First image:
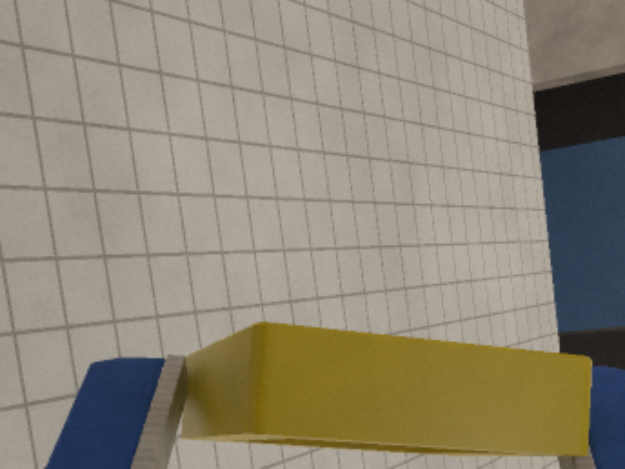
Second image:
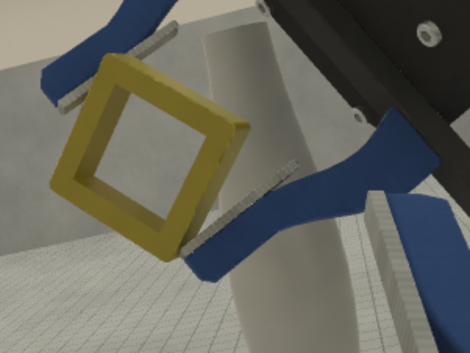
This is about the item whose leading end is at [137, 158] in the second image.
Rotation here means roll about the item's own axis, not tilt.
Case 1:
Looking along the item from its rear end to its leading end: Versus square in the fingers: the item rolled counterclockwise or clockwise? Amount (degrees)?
clockwise, 20.0°

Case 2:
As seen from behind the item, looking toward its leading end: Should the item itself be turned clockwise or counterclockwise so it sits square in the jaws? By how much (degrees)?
counterclockwise, 20.0°

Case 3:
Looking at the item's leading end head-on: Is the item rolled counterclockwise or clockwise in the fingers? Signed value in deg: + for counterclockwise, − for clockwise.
20.0

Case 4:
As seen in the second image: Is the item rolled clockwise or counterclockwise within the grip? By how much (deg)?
counterclockwise, 20.0°
